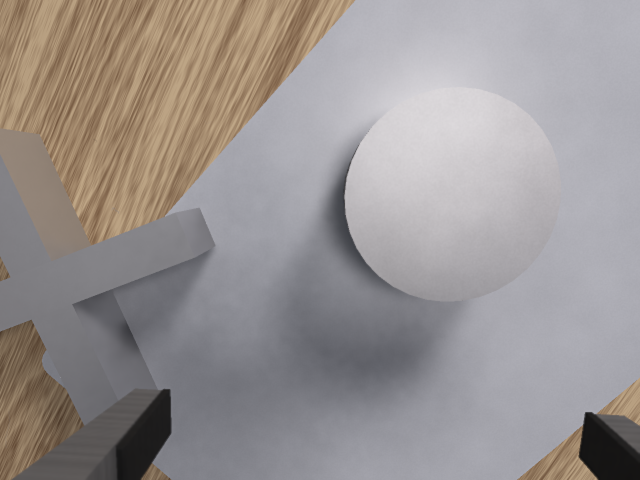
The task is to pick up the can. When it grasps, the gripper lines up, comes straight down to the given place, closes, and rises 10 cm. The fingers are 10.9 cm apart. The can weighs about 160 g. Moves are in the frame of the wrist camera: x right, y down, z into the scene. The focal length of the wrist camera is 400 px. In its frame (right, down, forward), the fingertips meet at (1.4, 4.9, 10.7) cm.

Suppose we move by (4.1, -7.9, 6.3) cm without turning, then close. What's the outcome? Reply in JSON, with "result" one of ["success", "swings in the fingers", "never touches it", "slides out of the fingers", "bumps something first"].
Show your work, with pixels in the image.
Open fingertips: (321, 165) and (580, 173)
Their height above the table: 2.2 cm
Way in: clear.
The fingers overlap it by 1.3 cm from their tips.
Width at the pads: 8.3 cm
Once gripped, the pads press on it about 5° from head-on.
Weight: about 160 g
Center of mass: (440, 196), 1.2 cm horizontally from the middle of where it's gripped
The pads can hold that.
Answer: {"result": "success"}
